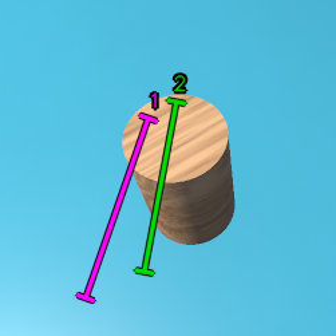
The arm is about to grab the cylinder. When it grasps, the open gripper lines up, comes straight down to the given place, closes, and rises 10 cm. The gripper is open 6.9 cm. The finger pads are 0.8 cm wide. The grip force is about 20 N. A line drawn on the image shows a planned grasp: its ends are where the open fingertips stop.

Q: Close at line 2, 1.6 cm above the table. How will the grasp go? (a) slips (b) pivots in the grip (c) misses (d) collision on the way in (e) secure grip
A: e
